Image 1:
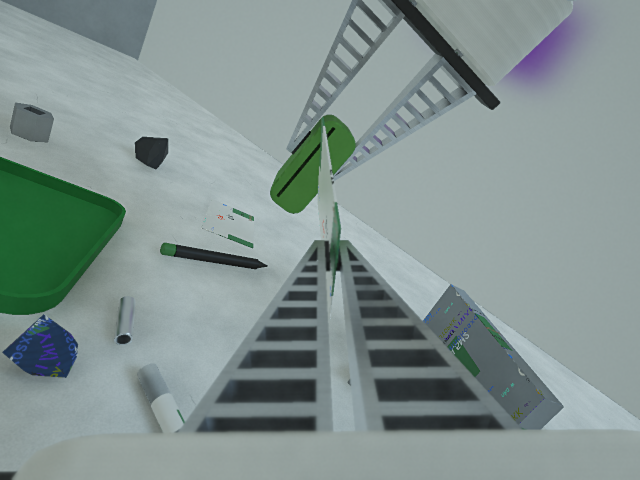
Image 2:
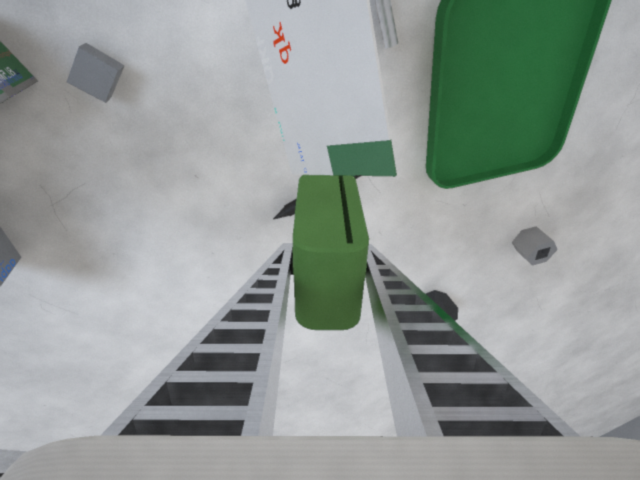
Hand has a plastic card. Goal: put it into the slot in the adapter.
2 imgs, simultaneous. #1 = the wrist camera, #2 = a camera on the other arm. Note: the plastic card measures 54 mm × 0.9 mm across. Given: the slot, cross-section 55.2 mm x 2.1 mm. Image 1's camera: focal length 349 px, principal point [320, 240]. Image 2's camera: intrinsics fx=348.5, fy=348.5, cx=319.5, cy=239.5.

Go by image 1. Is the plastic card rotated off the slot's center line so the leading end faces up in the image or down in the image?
up
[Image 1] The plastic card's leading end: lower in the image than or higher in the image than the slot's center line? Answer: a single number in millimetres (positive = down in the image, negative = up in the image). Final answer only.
-4.1
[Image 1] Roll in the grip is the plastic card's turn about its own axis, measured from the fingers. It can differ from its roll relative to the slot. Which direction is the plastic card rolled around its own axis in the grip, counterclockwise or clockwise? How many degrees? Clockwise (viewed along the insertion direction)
3 degrees clockwise
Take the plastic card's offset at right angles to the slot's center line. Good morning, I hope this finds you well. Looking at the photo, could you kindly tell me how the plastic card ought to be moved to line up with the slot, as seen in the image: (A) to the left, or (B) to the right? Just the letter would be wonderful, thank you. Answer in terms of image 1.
A
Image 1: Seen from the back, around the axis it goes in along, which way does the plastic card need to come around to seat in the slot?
Clockwise
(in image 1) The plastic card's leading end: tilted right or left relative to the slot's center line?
left
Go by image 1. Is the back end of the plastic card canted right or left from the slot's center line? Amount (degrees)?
3 degrees right
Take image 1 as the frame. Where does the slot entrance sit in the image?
[304, 163]
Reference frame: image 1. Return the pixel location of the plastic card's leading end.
[320, 162]
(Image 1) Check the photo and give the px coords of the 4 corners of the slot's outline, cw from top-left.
[332, 127], [335, 129], [279, 197], [276, 195]
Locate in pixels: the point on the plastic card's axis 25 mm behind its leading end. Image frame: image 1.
[323, 188]
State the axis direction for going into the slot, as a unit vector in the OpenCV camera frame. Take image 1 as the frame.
[0.00, -0.43, 0.90]
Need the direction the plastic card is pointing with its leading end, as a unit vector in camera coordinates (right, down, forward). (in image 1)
[-0.06, -0.69, 0.72]
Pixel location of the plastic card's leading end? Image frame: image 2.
[335, 175]
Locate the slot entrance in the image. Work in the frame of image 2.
[344, 203]
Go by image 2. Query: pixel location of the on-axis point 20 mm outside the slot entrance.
[347, 152]
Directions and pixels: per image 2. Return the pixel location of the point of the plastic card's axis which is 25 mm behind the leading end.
[317, 96]
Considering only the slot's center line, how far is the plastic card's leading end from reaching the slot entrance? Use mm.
15.2 mm
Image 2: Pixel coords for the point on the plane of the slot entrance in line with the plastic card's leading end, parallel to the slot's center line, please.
[333, 214]
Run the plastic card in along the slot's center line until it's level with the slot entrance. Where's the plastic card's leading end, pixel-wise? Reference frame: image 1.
[320, 156]
